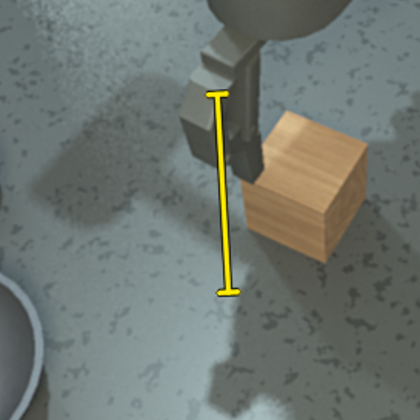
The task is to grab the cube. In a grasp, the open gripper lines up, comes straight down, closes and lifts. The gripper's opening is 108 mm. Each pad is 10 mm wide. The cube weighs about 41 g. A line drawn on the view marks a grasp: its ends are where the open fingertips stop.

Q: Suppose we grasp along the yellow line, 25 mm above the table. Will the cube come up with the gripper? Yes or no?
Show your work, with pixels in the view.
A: Open fingertips: (217, 94) and (228, 292)
Way in: clear.
Between the pads: nothing. They close 4 mm to the side of it.
Answer: No
